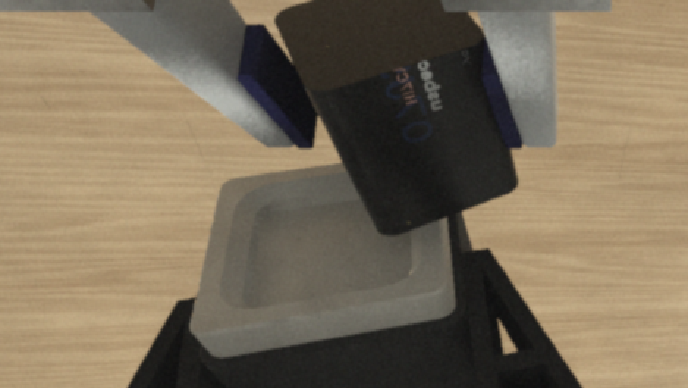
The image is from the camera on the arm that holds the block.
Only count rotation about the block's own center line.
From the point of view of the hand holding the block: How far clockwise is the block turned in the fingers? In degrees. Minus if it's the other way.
-29.2
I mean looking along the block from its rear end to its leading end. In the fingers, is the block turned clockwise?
no
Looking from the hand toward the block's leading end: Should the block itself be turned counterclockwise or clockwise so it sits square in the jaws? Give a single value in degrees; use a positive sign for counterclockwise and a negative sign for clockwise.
-29.2
